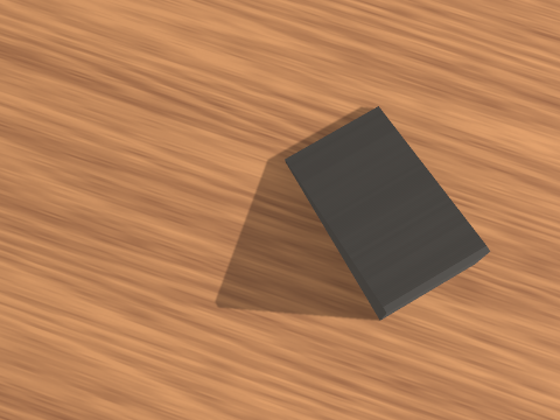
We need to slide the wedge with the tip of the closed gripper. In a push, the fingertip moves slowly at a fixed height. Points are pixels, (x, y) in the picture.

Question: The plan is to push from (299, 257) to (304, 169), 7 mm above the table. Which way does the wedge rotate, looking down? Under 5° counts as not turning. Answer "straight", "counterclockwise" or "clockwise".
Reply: clockwise
